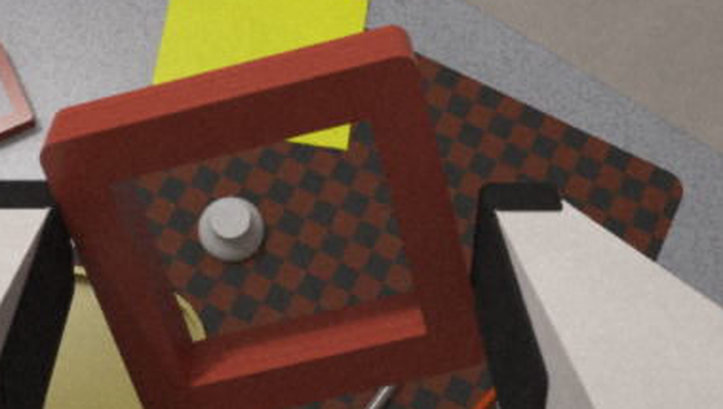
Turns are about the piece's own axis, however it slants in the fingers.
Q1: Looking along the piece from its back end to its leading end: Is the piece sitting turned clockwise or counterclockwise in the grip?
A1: Counterclockwise
